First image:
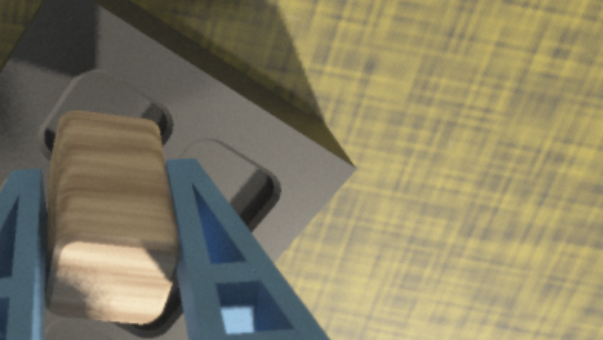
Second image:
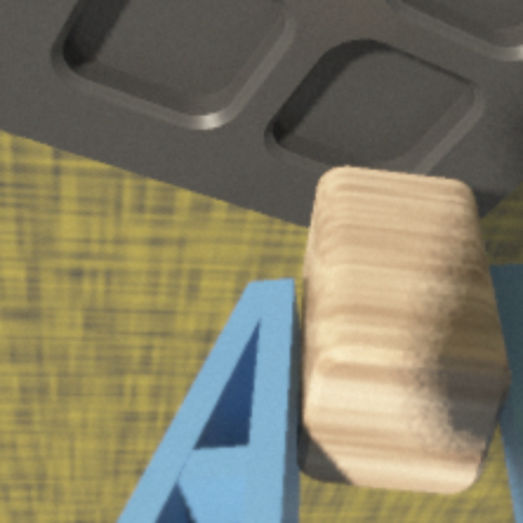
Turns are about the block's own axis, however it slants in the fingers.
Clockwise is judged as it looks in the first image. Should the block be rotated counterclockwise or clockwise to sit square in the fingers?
counterclockwise

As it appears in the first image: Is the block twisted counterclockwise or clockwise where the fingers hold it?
clockwise

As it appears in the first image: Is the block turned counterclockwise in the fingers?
no
